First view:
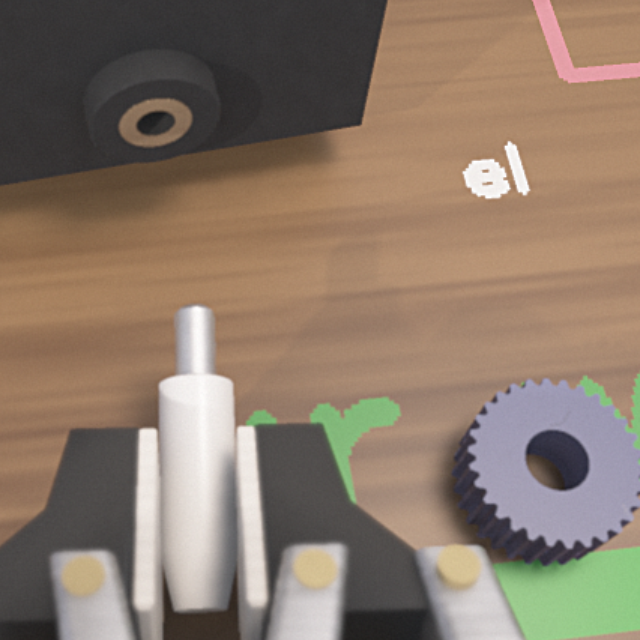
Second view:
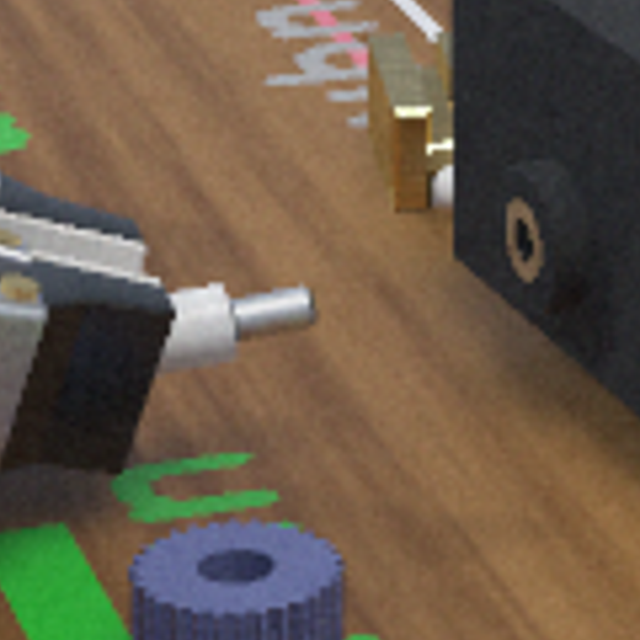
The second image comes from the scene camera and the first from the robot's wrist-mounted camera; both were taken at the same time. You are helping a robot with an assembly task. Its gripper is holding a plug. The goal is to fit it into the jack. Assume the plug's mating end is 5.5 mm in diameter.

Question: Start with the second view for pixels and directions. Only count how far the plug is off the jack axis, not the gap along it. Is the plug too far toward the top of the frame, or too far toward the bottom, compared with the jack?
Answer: Too far toward the bottom

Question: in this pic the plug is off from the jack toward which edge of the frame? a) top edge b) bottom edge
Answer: b

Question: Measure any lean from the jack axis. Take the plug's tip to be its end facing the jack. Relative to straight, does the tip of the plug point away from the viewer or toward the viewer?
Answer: toward

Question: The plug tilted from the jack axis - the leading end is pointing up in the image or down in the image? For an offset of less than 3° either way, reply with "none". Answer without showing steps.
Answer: none

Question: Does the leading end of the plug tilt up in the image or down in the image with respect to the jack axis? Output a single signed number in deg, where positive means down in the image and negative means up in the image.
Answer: -1

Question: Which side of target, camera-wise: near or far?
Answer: Far.

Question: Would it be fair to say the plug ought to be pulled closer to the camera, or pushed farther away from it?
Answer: pulled

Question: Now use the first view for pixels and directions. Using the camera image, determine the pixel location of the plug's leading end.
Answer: (194, 309)

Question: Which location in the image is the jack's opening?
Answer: (155, 123)

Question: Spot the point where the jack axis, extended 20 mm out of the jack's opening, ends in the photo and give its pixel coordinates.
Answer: (181, 237)

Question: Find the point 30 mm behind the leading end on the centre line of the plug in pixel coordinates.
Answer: (199, 528)

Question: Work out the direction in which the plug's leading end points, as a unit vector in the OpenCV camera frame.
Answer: [-0.03, -0.93, 0.36]

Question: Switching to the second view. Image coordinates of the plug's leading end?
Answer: (313, 305)

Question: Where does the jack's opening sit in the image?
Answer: (523, 240)

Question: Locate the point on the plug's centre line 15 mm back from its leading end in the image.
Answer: (196, 328)

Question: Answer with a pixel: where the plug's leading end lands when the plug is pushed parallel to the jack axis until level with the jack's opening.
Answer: (523, 270)

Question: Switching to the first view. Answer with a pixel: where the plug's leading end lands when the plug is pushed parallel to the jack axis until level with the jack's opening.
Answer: (157, 140)
